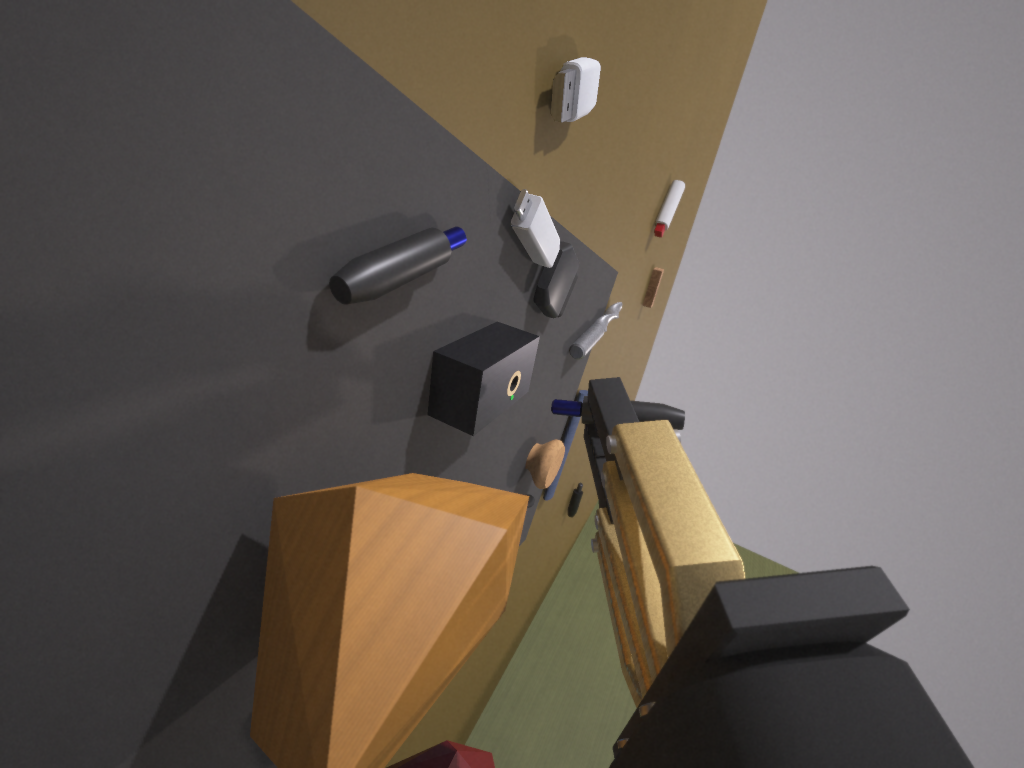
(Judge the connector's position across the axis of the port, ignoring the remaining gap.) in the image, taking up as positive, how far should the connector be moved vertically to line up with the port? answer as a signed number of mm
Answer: +2.6 mm

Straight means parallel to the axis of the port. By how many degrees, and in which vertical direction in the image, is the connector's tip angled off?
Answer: 16° down

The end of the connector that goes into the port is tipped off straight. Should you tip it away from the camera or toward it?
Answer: away

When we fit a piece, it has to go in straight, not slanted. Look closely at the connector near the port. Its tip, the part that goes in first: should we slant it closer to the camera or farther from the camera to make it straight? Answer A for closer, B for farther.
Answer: B

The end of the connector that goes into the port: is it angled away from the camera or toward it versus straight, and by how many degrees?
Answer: Toward the camera, 6°
